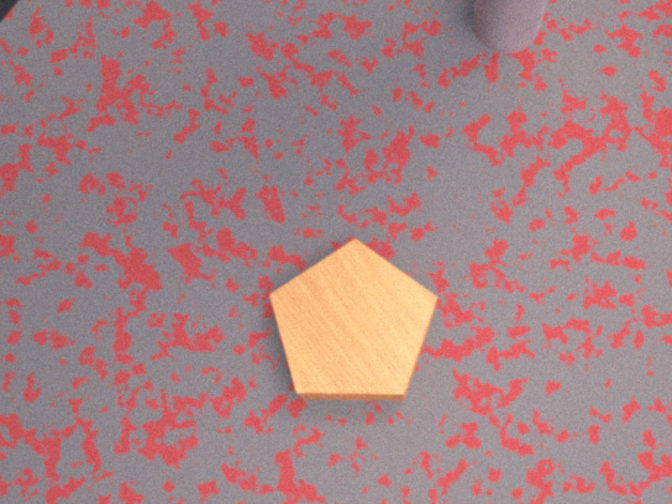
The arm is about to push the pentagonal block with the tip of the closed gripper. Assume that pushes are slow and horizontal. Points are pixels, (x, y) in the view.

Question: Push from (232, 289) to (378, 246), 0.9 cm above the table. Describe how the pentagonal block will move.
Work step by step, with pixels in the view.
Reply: In the view, it goes mostly right.
The center of mass is at (354, 327).
The push's line passes above the center of mass.
Pushing right, above the center of mass, turns it clockwise.
Answer: It slides, and turns clockwise by about 15° (seen from above).
